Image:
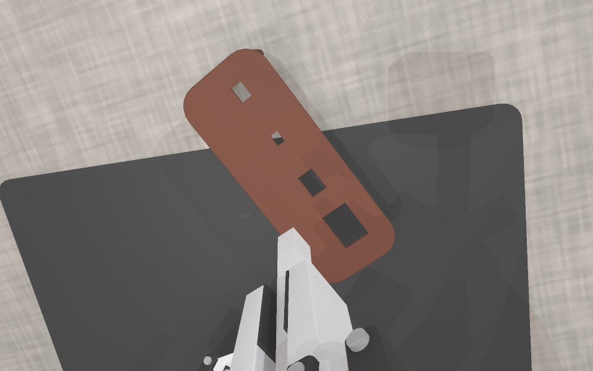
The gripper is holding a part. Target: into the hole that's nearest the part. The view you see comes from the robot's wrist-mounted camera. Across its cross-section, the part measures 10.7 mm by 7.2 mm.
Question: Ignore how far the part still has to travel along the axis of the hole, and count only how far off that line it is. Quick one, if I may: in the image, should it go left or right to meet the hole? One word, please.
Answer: right
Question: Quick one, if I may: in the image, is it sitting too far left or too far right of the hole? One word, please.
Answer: left
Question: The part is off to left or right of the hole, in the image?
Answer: Left
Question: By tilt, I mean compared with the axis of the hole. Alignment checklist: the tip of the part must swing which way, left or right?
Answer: right
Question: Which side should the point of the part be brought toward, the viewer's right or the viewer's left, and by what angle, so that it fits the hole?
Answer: The viewer's right, 9.5°
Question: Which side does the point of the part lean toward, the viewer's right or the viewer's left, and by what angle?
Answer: The viewer's left, 9.5°
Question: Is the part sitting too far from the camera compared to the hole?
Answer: Yes
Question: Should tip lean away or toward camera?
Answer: away
